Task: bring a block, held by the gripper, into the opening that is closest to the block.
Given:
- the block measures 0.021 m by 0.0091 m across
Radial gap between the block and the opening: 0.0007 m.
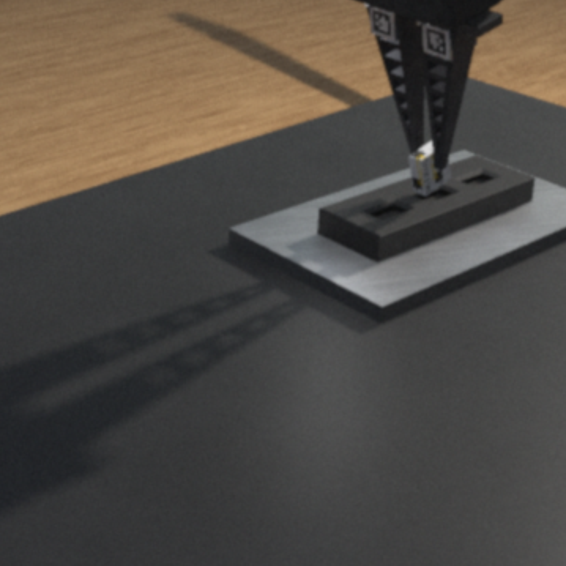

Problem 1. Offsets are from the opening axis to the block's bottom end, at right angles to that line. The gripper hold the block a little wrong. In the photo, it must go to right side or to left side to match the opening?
Right side
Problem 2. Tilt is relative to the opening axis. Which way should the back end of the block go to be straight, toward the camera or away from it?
Away from the camera, by 9.6°.
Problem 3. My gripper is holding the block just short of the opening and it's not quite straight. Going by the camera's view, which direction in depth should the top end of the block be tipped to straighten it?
Away from the camera
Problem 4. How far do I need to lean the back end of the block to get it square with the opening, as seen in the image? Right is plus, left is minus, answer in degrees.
11.6°
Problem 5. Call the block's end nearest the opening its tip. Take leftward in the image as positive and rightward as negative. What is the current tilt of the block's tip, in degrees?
-11.6°
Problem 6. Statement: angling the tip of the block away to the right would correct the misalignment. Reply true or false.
false
